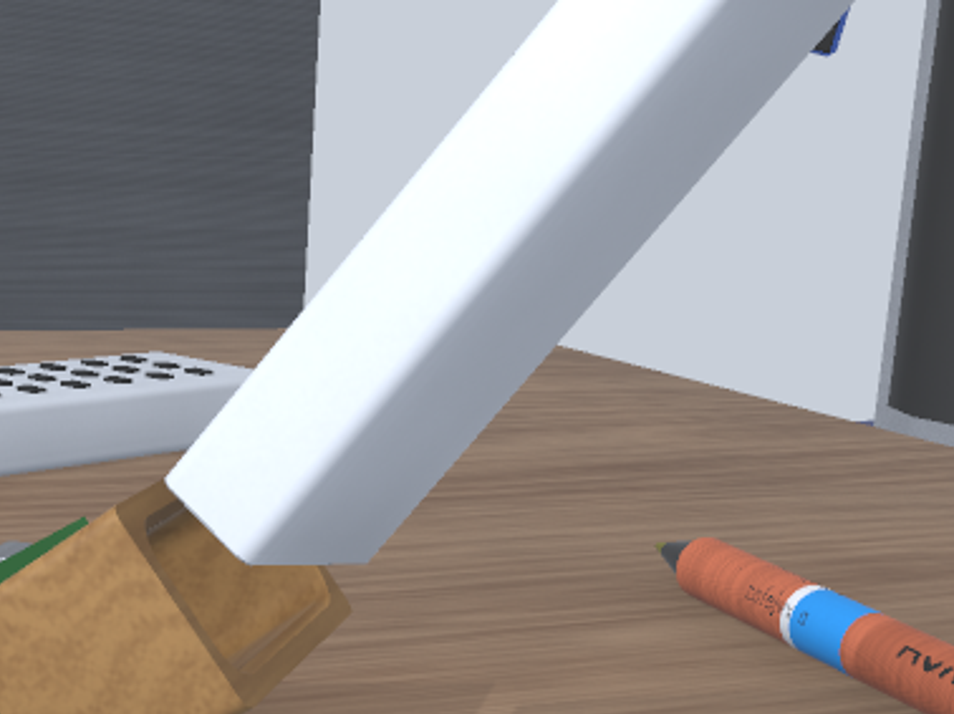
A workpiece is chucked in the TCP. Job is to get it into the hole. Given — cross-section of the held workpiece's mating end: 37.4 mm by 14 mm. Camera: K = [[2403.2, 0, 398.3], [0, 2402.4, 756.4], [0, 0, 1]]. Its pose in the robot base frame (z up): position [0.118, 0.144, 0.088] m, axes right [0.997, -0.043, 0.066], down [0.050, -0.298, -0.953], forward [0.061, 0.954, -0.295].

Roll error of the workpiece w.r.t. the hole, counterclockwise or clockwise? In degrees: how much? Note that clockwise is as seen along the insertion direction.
14 degrees clockwise

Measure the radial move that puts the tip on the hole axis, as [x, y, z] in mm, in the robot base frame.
[1.2, -0.3, -1.6]

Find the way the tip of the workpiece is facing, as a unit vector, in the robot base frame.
[-0.58, 0.10, -0.81]

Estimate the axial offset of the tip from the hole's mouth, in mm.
5.3

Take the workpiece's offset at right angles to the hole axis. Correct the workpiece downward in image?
Yes

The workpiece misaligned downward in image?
No

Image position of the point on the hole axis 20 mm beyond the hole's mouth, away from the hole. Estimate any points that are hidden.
[384, 471]

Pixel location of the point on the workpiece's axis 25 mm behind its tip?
[411, 358]

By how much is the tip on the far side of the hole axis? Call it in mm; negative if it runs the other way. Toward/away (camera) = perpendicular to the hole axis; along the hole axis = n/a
0.0

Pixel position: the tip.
[270, 524]

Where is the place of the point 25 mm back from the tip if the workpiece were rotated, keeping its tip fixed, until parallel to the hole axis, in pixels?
[449, 406]

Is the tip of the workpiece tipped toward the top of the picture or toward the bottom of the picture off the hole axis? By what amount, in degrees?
16 degrees down

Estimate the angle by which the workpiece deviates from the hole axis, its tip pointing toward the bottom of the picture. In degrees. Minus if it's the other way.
16

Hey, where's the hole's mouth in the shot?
[243, 563]

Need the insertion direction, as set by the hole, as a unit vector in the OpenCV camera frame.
[-0.81, 0.49, 0.32]

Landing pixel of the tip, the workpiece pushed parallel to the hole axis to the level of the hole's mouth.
[233, 548]

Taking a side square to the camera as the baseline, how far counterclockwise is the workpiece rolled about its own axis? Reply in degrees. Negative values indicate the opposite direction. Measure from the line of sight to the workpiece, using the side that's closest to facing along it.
-18
